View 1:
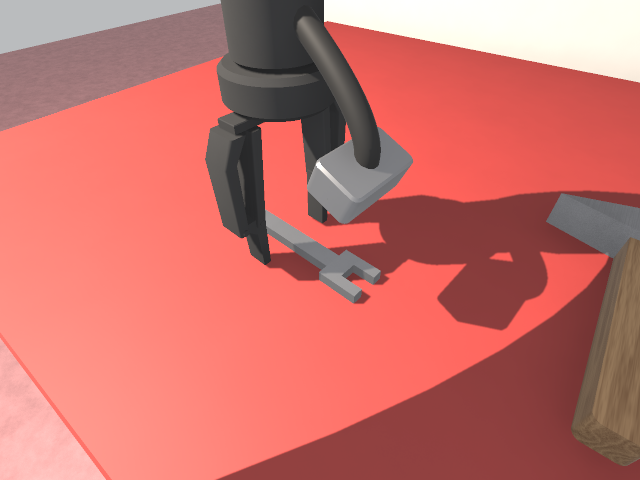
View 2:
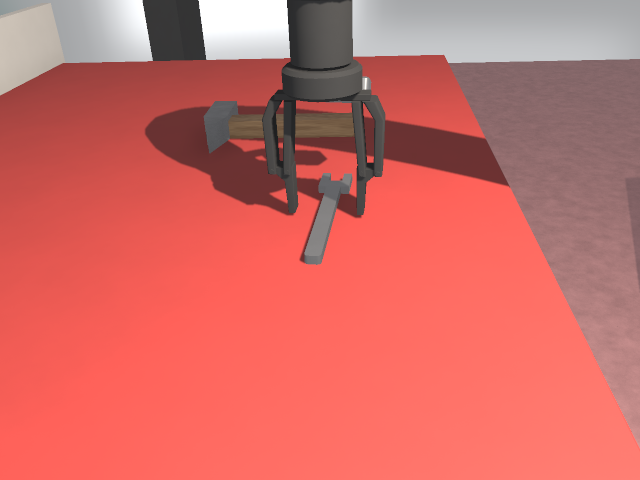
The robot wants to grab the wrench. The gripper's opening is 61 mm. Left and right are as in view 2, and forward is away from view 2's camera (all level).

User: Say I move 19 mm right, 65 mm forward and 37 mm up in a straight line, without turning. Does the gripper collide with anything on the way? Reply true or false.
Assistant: false
